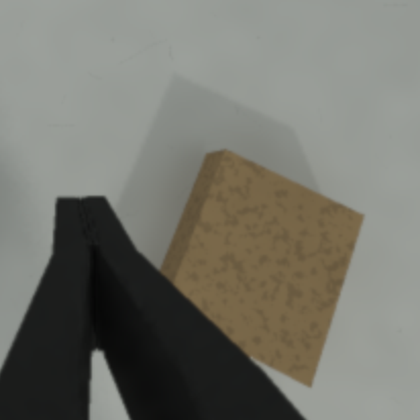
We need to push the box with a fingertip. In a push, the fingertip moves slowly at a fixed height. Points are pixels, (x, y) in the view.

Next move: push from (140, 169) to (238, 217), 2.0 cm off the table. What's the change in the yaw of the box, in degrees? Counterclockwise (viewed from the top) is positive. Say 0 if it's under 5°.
-7
